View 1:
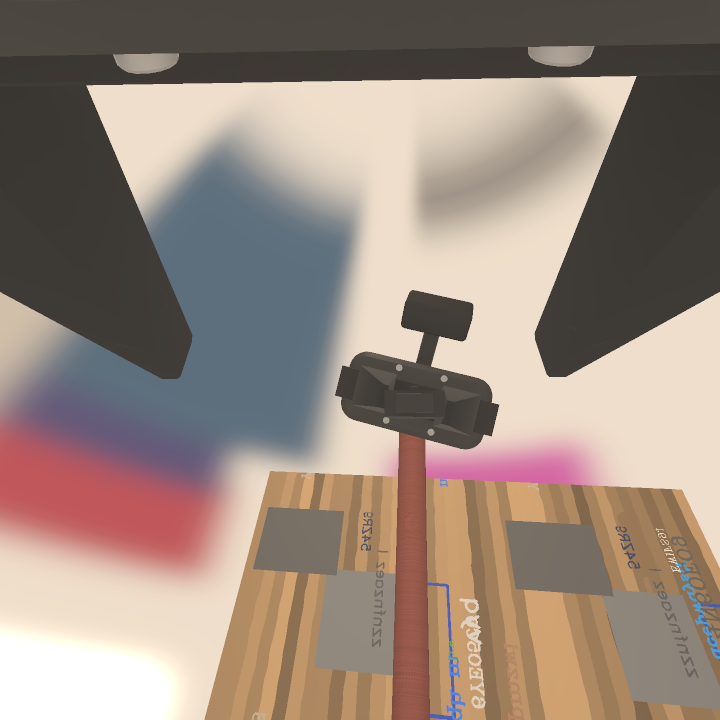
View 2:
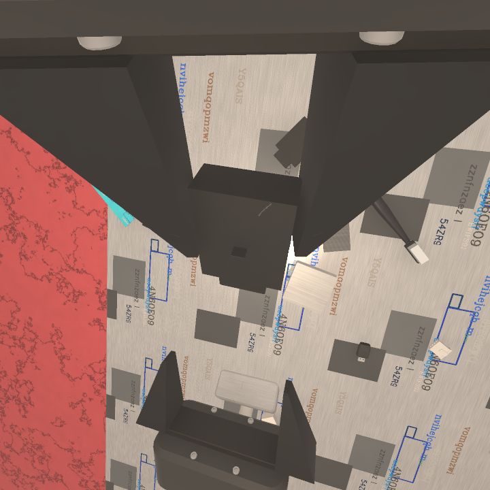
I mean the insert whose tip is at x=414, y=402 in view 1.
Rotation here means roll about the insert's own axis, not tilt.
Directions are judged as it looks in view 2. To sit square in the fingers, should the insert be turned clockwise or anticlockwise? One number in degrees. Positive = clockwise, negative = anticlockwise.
-14

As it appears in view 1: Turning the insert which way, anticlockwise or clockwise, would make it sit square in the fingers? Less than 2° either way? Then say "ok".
clockwise

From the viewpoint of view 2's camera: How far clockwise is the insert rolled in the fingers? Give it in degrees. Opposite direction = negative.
14

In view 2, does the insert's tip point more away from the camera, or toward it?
away

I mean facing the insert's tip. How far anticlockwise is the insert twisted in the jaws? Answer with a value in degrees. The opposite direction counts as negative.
14
